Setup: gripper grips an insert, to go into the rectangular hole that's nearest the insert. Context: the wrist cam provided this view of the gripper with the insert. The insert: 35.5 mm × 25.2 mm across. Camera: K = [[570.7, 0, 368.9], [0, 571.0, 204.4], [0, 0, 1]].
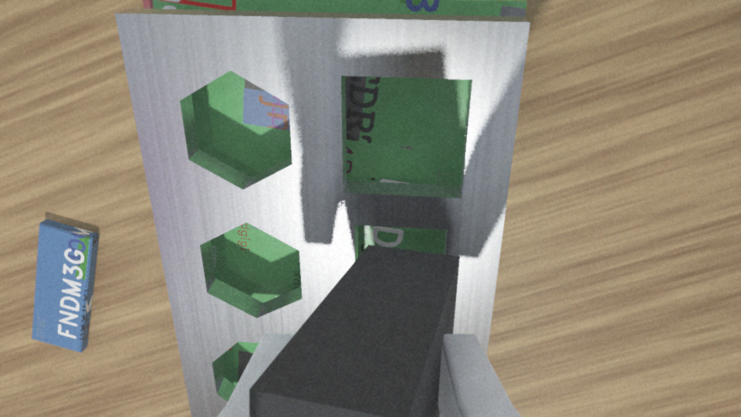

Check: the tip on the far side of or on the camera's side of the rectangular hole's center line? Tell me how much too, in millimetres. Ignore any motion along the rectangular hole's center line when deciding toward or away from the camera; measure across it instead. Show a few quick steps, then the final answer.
Tip at (409, 310), rectangular hole at (398, 281)
Gap along the axis ≈ 9.5 mm
Pushed straight in, it lands at (410, 290)
Its miss has a component of 8.3 px away from the camera
Scale that way ≈ 2.81 px/mm
Offset = 8.3 / 2.81 = 3.0 mm
Answer: far side, 3.0 mm

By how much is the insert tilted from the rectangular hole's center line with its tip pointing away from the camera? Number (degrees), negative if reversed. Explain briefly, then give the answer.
If it were straight, the insert would be seen about 38° from end-on
It's seen about 27° from end-on
Its tail end leans 38 - 27 = 11° towards the camera, so its tip points away from the camera
Answer: 11

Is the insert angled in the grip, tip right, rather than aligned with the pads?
yes

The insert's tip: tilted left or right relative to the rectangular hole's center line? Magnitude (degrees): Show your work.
Tip at (409, 310)
30 mm back along its center line: (384, 364)
If it were straight, that would be at (405, 390)
The difference has a component of 22.2 px left
At about 4.33 px/mm, that's 22.2 / 4.33 = 5.1 mm
Its tail end leans asin(5.1 / 30) = 10° that way, so its tip points right
Answer: right, 10°

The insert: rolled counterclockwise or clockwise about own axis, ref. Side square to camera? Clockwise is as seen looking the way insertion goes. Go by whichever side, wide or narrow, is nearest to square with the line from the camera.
counterclockwise

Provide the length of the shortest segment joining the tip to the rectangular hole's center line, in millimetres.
4.6 mm
